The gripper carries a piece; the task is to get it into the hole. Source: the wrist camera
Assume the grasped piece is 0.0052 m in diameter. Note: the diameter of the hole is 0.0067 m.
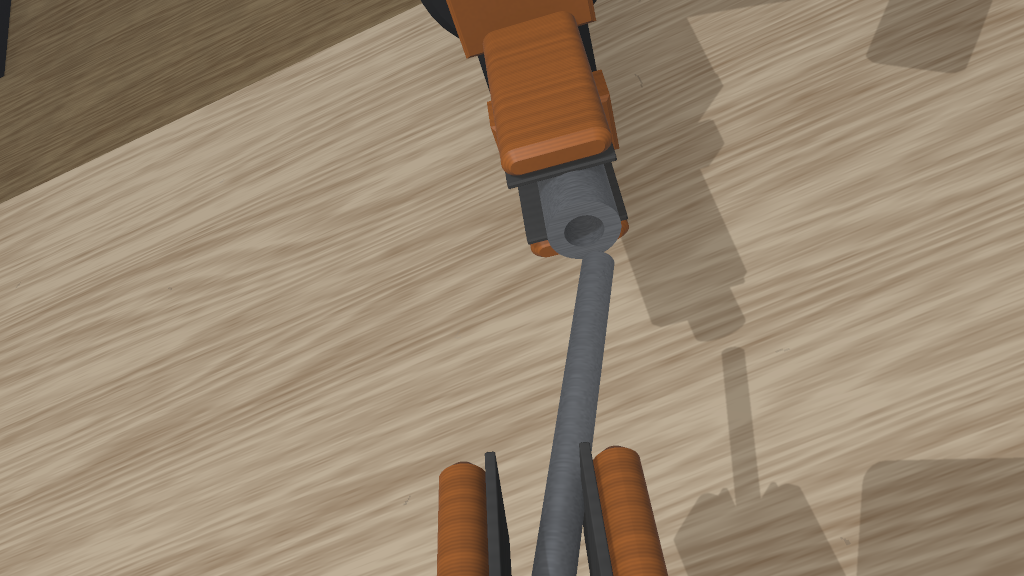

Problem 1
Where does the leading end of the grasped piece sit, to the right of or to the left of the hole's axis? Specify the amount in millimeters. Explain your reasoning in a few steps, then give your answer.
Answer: Tip at (598, 260), hole at (584, 231)
Gap along the axis ≈ 6.0 mm
Pushed straight in, it lands at (592, 235)
Its miss has a component of 6.8 px to the right
Scale that way ≈ 6.08 px/mm
Offset = 6.8 / 6.08 = 1.1 mm
So: right, 1.1 mm
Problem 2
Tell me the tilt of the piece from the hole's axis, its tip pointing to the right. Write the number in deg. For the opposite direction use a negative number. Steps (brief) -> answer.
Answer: Tip at (598, 260)
30 mm back along its center line: (575, 422)
If it were straight, that would be at (637, 413)
The difference has a component of 62.4 px to the left
At about 7.55 px/mm, that's 62.4 / 7.55 = 8.3 mm
Its tail end leans asin(8.3 / 30) = 16° that way, so its tip points to the right
So: 16
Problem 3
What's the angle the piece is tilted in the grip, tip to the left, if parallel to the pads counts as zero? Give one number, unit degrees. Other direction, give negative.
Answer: -14
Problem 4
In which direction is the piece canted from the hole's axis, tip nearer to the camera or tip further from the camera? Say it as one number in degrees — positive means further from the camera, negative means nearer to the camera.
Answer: -2
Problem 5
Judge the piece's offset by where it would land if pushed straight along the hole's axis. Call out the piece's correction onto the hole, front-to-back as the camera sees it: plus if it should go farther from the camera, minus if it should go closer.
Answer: -1.5 mm
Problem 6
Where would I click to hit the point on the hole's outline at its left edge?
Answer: (564, 236)
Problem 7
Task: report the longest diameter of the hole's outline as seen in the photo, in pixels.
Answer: 41 px
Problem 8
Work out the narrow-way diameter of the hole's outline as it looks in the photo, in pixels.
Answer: 30 px
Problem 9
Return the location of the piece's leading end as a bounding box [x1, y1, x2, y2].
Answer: [585, 251, 611, 268]
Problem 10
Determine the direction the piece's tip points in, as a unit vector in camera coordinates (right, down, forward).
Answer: [0.18, -0.75, 0.63]
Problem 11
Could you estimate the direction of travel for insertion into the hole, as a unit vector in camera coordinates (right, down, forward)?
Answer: [-0.08, -0.70, 0.71]
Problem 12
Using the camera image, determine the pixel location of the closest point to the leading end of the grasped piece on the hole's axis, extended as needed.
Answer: (590, 255)
